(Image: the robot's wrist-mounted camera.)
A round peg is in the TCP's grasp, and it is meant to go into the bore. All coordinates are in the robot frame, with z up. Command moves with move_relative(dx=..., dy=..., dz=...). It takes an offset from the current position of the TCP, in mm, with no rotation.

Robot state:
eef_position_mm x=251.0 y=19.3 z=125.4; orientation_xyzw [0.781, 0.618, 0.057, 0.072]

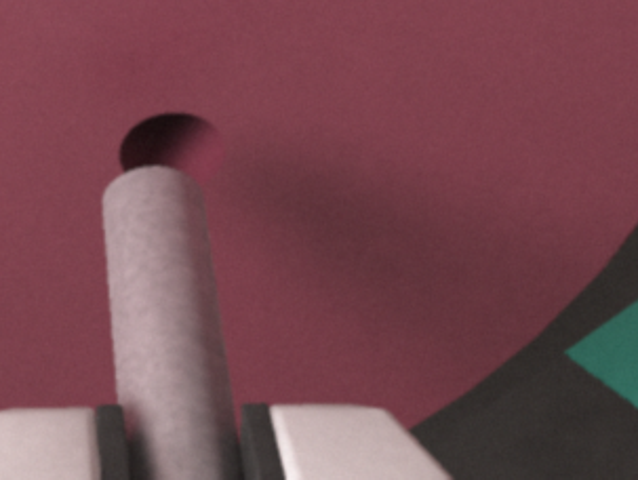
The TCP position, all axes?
x=251.0 y=19.3 z=125.4
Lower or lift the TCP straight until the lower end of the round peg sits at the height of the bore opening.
move_relative(dx=0.0, dy=0.0, dz=-7.7)
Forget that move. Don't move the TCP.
move_relative(dx=0.0, dy=0.0, dz=0.0)
